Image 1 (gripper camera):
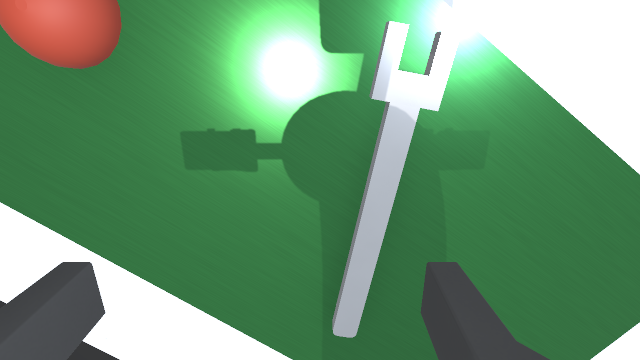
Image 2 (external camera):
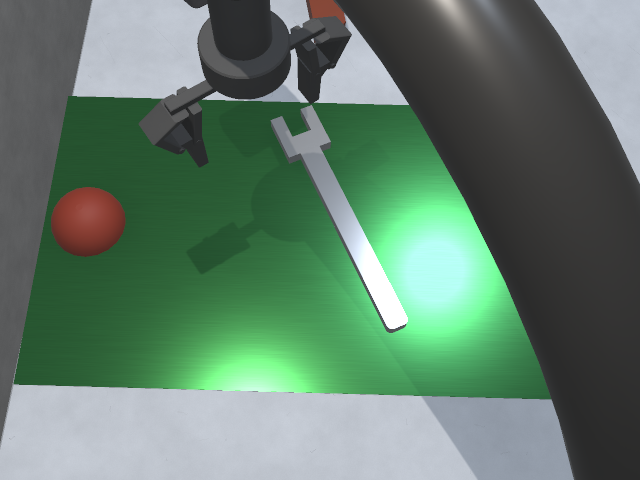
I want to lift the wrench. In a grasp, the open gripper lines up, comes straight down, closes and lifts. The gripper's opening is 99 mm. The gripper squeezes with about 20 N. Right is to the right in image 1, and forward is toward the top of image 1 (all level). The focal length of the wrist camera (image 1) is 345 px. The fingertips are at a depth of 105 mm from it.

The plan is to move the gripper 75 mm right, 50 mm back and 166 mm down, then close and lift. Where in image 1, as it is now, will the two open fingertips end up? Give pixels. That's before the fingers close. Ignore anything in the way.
(330, 207) and (453, 207)

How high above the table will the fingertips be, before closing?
6 mm

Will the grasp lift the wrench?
Yes

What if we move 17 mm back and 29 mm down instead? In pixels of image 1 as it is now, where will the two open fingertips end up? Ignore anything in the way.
(151, 277) and (399, 277)

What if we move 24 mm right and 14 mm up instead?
(156, 322) and (527, 322)

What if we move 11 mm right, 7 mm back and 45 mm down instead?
(190, 236) and (418, 236)

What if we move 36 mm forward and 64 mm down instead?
(167, 128) and (392, 127)

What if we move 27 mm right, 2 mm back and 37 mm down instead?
(220, 236) and (464, 235)
